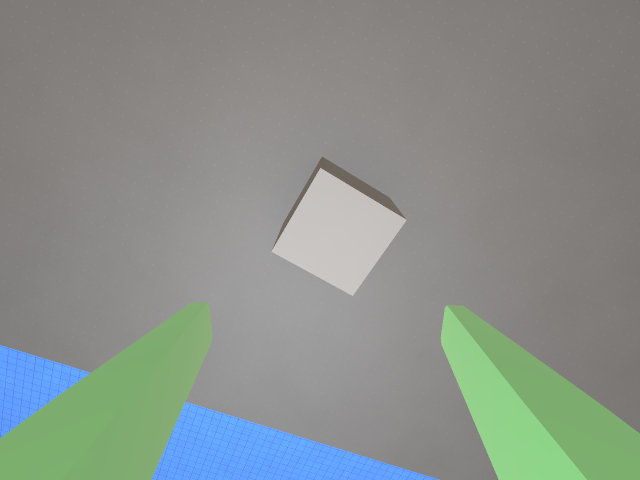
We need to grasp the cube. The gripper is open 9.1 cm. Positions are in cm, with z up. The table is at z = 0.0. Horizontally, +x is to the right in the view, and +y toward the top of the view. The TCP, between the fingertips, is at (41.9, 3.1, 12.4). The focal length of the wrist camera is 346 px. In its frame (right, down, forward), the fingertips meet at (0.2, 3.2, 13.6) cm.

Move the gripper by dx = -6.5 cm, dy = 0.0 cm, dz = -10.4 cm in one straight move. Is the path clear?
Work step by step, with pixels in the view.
Path of the gripper's tip: (326, 321) to (230, 234)
Height above the table: 12.4 cm to 2.0 cm
After 8.1 cm, a finger hits the cube at (331, 244).
Answer: No.
